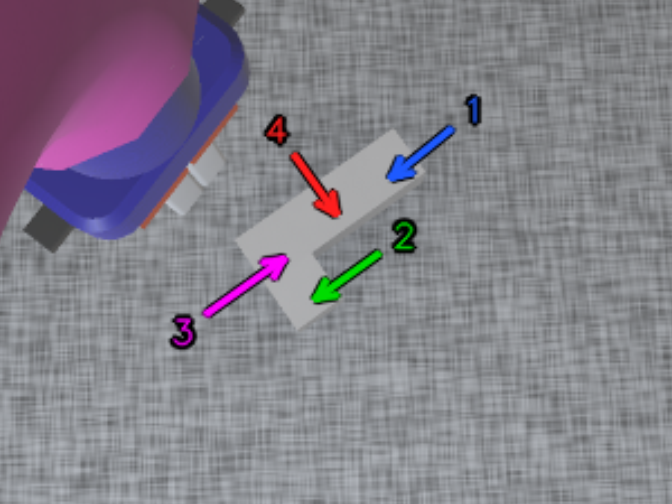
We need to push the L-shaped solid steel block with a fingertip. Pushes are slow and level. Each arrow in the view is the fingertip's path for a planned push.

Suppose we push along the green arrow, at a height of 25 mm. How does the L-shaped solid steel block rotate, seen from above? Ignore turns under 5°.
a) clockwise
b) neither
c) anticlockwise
a
